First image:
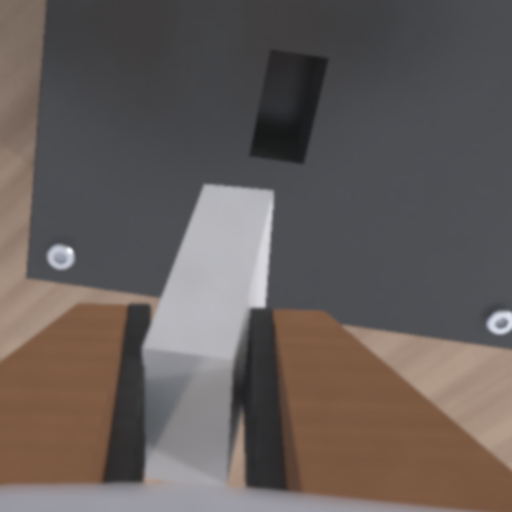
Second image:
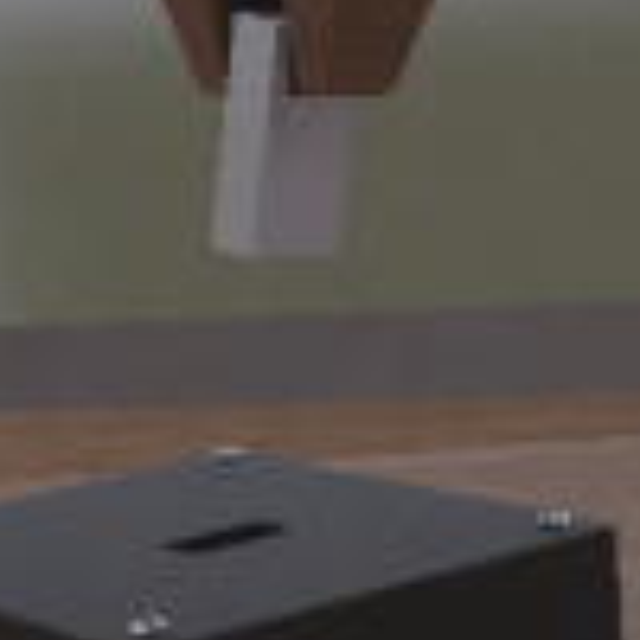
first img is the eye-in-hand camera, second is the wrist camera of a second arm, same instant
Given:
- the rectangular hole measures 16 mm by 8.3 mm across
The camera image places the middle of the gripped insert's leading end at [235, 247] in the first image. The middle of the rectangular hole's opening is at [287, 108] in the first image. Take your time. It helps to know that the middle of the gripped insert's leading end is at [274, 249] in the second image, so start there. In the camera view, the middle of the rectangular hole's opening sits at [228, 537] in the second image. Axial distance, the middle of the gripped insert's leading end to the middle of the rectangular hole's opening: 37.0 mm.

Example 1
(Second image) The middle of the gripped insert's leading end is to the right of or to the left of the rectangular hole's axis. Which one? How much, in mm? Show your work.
Tip at [274, 249], rectangular hole at [228, 537]
Gap along the axis ≈ 37.0 mm
Pushed straight in, it lands at [296, 537]
Its miss has a component of 68.3 px to the right
Scale that way ≈ 7.8 px/mm
Offset = 68.3 / 7.8 = 8.8 mm
Final answer: Right, 8.8 mm

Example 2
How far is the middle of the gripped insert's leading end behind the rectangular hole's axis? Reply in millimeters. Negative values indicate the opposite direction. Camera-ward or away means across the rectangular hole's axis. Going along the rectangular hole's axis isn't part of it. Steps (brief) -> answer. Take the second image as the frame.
The second image: tip at [274, 249], rectangular hole at [228, 537]
The first image: tip at [235, 247], rectangular hole at [287, 108]
Let g be the gap along the axis, d the offset away from the second image's camera, and s the offset to the right in the second image
s ≈ 8.8 mm
In the second image it looks 35.3 mm out along the axis: 0.97 g + 0.23 d = 35.3
In the first image it looks 13.2 mm out along the axis: 0.31 g + 0.82 d + 0.48 s = 13.2
Solving: g = 37.1 mm, d = -3.1 mm
Final answer: -3.1

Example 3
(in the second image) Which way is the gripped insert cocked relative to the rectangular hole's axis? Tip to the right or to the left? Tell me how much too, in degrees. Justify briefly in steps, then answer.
Tip at [274, 249]
10 mm back along its center line: [283, 170]
If it were straight, that would be at [268, 170]
The difference has a component of 14.7 px to the right
At about 8.04 px/mm, that's 14.7 / 8.04 = 1.8 mm
Its back end leans asin(1.8 / 10) = 10° that way, so its tip points to the left
Final answer: Left, 10 degrees

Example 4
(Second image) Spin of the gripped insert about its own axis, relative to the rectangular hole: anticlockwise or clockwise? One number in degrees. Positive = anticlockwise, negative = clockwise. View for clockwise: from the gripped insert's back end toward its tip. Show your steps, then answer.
Across its tip, its midline runs from [230, 252] to [317, 247]
Matched to the rectangular hole, that would run from [225, 250] to [322, 249]
So it's rolled about 8° anticlockwise
Final answer: 8

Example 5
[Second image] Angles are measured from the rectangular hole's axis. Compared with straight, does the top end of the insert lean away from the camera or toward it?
toward

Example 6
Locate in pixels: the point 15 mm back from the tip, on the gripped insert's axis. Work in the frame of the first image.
[213, 327]

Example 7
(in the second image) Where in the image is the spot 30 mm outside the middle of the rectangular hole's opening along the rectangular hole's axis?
[209, 307]

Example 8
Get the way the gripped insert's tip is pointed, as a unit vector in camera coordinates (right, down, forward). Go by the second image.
[-0.11, 0.97, 0.21]

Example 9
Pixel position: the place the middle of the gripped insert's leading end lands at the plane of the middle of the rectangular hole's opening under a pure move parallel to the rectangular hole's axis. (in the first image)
[230, 137]

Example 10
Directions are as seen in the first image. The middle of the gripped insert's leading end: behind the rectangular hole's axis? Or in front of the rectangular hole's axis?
Behind

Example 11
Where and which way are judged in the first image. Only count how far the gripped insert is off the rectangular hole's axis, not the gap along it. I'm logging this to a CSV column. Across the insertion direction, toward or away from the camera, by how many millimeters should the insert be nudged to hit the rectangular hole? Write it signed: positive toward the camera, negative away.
2.9
